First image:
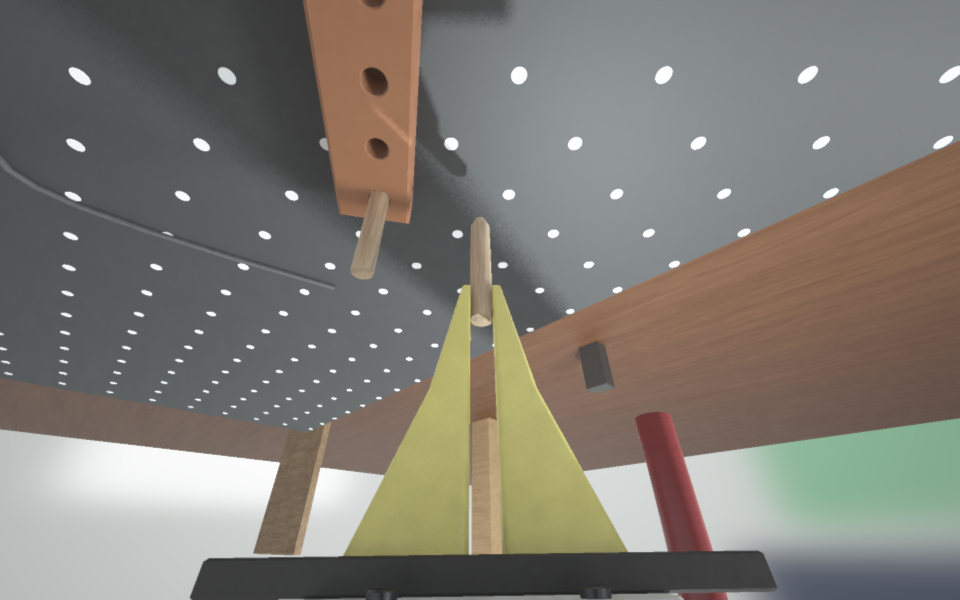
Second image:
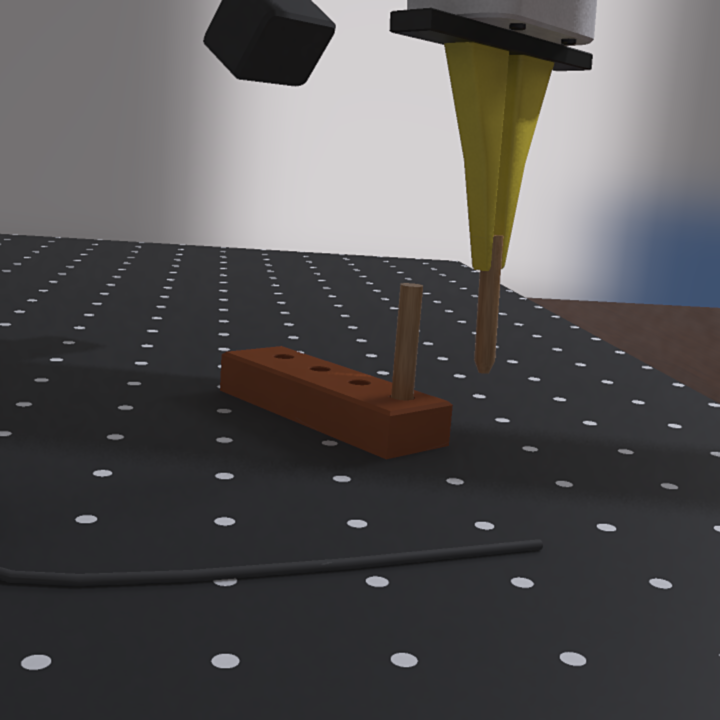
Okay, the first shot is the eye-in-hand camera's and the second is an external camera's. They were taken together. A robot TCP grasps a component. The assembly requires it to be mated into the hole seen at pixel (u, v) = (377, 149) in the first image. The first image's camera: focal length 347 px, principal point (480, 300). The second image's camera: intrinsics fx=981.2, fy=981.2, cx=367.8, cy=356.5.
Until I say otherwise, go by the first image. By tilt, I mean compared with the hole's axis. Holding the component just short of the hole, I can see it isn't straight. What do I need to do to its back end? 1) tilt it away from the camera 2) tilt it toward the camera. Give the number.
1
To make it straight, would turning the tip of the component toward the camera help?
Yes
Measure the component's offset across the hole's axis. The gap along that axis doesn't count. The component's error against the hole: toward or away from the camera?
Away
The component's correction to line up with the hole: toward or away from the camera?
Toward
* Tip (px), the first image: (479, 220)
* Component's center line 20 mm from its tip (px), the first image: (480, 258)
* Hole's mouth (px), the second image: (359, 382)
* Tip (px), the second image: (483, 372)
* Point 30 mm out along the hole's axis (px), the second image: (365, 291)
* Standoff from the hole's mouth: 4 mm
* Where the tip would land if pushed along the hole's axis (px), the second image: (482, 383)
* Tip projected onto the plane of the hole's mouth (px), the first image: (479, 213)
